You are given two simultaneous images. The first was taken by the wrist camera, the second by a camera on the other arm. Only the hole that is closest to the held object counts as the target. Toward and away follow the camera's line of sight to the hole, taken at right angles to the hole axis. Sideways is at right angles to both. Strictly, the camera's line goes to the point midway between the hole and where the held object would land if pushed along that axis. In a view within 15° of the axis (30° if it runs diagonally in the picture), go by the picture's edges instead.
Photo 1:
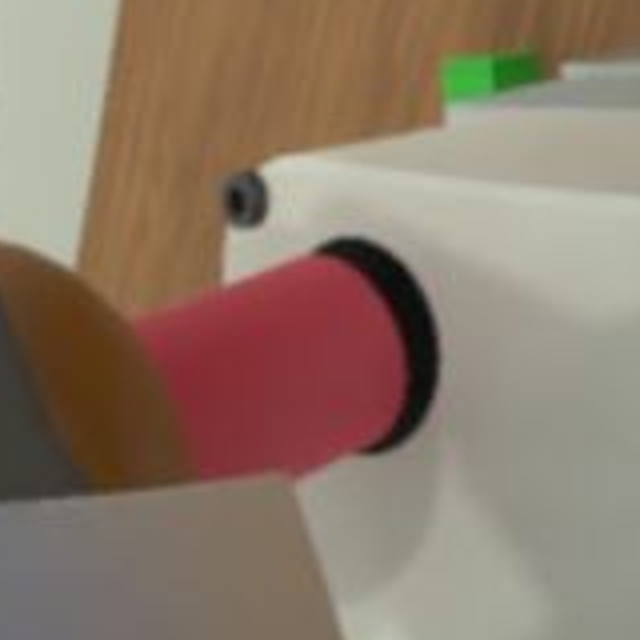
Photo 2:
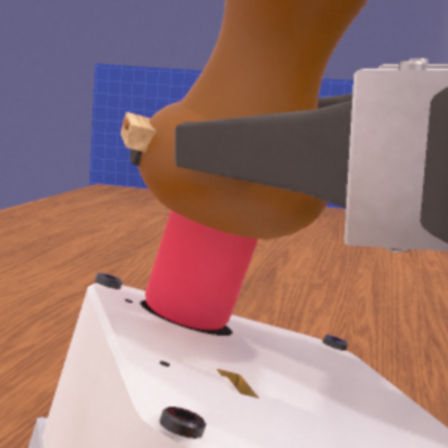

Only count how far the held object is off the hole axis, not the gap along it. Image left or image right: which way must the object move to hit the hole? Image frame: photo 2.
Image right

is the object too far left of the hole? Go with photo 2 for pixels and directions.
yes

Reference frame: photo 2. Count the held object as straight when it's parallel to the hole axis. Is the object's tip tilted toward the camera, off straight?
No.

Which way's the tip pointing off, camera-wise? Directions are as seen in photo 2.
Away from the camera.
